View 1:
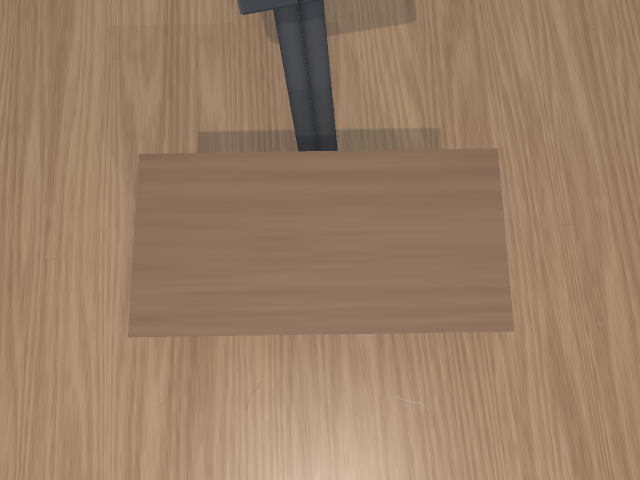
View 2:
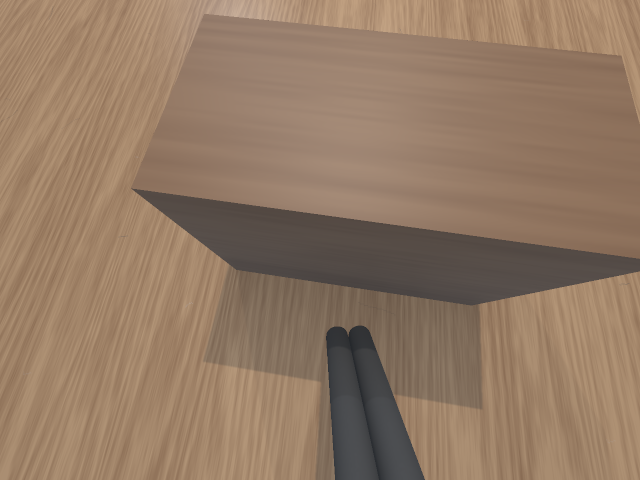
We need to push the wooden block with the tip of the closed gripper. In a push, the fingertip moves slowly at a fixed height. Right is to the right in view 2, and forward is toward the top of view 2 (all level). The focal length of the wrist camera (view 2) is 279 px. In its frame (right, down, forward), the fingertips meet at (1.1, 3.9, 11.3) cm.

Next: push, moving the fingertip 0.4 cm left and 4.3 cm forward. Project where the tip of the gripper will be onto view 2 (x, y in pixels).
(336, 237)

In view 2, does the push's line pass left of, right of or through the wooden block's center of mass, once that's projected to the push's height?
Left of it

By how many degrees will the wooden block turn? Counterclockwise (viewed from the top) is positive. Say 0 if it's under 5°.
-11
